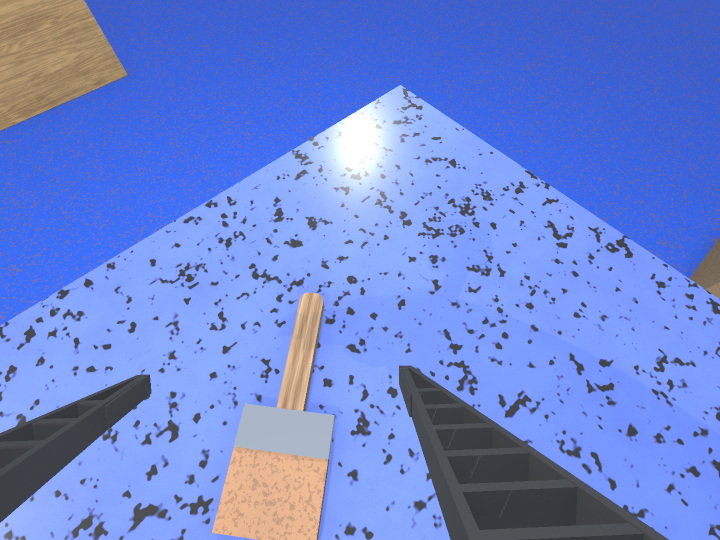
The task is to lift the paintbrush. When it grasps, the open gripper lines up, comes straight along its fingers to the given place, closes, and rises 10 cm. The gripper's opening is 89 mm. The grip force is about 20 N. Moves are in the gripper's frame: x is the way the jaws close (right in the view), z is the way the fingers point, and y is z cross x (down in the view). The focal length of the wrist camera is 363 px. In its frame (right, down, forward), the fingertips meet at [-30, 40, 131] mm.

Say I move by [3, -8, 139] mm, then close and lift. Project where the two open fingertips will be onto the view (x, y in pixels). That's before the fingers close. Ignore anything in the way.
[256, 292] and [377, 289]

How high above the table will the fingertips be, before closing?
25 mm

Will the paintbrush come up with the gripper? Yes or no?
No

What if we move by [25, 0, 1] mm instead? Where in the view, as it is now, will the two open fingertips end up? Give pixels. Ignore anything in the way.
[222, 380] and [466, 372]

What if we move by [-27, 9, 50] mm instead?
[151, 359] and [331, 353]
